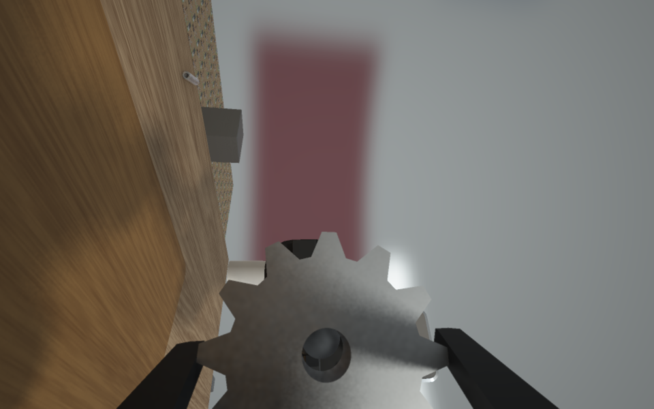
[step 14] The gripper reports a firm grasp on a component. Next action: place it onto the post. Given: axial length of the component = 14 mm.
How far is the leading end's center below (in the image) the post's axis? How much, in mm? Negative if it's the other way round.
2.2
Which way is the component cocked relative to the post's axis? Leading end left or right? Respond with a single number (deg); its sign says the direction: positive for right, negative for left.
0
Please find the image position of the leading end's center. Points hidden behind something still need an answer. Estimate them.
(322, 347)
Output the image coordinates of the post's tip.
(320, 337)
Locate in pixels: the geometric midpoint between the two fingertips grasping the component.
(324, 341)
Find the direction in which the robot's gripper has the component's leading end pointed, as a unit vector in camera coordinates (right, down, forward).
[-0.09, 0.32, 0.94]
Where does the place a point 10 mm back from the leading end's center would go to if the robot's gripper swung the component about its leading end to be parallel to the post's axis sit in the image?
(325, 352)
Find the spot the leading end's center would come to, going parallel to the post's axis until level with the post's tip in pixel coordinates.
(321, 345)
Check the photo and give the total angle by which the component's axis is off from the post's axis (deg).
0°
